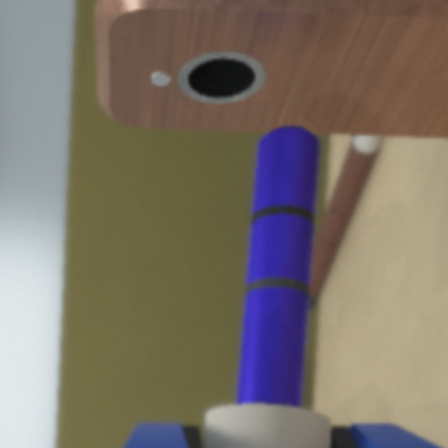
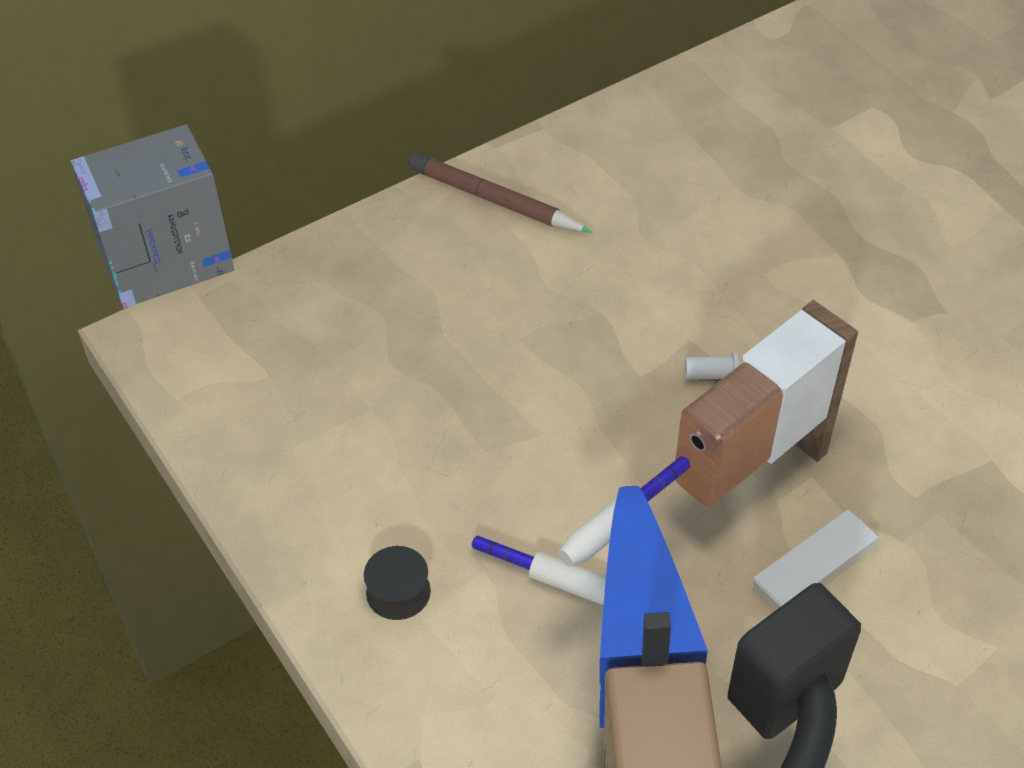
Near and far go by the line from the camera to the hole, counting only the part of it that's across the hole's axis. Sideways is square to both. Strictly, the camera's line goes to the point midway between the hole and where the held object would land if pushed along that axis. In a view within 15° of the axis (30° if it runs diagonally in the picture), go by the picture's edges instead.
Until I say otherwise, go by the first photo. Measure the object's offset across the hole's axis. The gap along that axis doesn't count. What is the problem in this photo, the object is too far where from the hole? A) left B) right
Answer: B

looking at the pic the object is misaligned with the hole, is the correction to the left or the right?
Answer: to the left

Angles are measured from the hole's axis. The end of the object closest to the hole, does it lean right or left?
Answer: It leans right.

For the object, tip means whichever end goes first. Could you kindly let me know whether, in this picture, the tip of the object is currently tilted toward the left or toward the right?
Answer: The tip is tilted toward the right.

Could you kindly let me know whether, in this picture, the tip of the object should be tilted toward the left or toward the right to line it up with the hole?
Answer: The tip should be tilted toward the left.

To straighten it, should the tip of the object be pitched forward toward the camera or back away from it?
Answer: The tip should be pitched forward toward the camera.

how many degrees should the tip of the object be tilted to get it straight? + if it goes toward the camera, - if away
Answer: +2°

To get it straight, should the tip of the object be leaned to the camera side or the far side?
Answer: Lean it 2° to the camera side.
